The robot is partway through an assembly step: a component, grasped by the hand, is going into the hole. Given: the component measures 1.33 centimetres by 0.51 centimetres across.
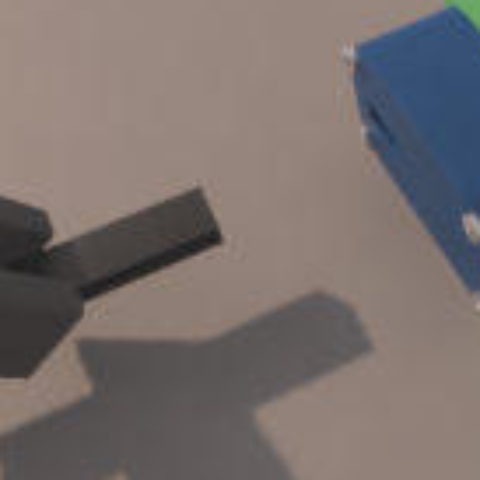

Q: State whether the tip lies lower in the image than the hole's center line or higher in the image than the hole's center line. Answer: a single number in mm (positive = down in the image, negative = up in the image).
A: 2

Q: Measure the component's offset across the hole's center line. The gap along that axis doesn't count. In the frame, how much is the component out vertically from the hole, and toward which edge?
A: 2 mm, toward the bottom edge

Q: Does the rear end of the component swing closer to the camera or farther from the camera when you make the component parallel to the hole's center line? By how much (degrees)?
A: Closer, 2 degrees

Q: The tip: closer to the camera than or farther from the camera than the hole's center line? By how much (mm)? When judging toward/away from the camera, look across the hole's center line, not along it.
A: Unclear from this view: somewhere between 15 mm closer and 1 mm farther. A closer look or another angle would help.
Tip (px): [212, 213]
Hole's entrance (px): [382, 128]
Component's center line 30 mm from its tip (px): [65, 275]
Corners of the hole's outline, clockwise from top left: [368, 101], [394, 138], [397, 155], [371, 118]
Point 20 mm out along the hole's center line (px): [300, 165]
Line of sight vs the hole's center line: 78 degrees
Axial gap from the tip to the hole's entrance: 41 mm
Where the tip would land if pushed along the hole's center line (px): [387, 134]
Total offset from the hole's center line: 2 mm
